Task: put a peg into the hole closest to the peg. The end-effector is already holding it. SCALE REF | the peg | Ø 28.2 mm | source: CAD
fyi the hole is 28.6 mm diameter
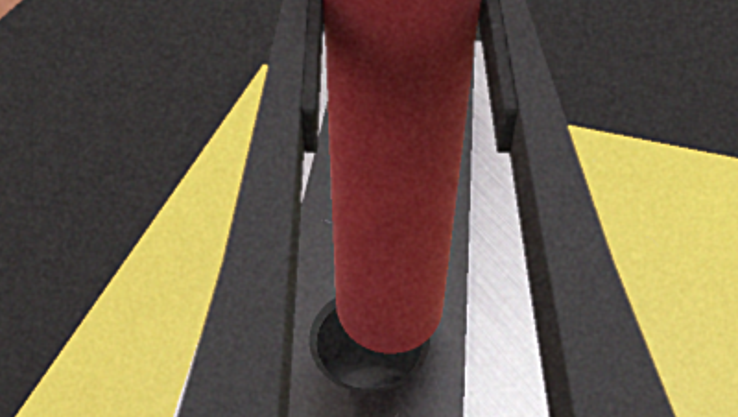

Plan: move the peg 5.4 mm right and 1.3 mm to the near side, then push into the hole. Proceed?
No. That move goes the wrong way. Swing the peg's top 9° to the far side, pivoting on its bottom. Shift the peg 5.4 mm left and 1.3 mm to the near side. Then slide it straight in.
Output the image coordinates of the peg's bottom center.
[389, 301]
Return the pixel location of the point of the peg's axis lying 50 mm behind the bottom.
[394, 187]
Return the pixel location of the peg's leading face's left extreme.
[336, 301]
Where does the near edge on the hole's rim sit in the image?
[368, 385]
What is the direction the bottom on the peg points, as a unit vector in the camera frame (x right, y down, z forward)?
[0.00, 0.73, 0.68]
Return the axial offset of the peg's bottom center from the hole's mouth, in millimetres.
13.3 mm
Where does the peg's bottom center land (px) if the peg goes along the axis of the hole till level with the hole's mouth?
[389, 333]
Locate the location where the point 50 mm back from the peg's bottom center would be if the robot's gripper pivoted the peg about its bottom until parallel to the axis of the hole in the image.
[391, 161]
